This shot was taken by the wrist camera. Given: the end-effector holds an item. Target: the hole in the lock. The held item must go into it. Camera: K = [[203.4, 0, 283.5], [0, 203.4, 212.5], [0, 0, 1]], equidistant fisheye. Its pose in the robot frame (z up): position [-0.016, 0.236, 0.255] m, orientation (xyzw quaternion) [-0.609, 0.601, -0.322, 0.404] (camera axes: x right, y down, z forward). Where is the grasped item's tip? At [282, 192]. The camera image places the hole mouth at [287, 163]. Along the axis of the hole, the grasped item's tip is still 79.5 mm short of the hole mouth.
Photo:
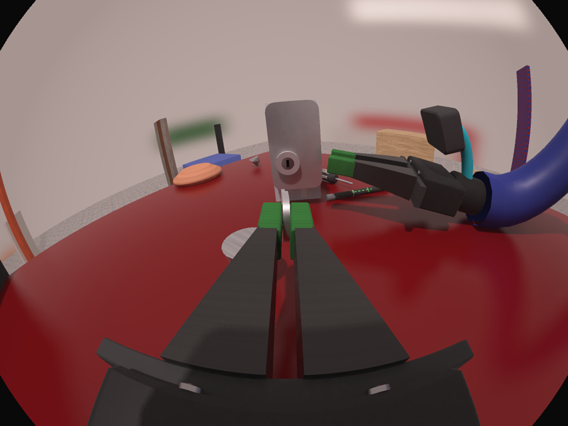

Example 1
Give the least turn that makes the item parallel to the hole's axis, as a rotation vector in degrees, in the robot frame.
[0, 0, -3]
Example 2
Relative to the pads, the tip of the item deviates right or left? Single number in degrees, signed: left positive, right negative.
3
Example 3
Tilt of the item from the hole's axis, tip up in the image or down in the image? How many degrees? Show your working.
Tip at [282, 192]
30 mm back along its center line: [284, 213]
If it were straight, that would be at [281, 213]
The difference has a component of 0.5 px up in the image
At about 1.61 px/mm, that's 0.5 / 1.61 = 0.3 mm
Its tail end leans asin(0.3 / 30) = 1° that way, so its tip points down in the image
Final answer: down, 1°
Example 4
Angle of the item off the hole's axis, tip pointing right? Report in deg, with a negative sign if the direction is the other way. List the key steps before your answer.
Tip at [282, 192]
30 mm back along its center line: [284, 213]
If it were straight, that would be at [281, 213]
The difference has a component of 3.1 px right
At about 1.82 px/mm, that's 3.1 / 1.82 = 1.7 mm
Its tail end leans asin(1.7 / 30) = 3° that way, so its tip points left
Final answer: -3
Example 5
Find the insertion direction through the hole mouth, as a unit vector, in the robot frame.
[1.00, 0.06, 0.00]
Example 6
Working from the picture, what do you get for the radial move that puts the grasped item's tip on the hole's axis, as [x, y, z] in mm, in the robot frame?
[0.2, -4.1, 0.2]
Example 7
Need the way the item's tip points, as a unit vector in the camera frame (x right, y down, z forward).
[-0.05, -0.46, 0.89]
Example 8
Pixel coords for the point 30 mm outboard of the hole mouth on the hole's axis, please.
[288, 171]
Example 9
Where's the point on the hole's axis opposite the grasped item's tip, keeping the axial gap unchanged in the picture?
[288, 192]
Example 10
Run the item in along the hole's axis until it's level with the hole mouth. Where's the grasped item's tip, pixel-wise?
[283, 164]
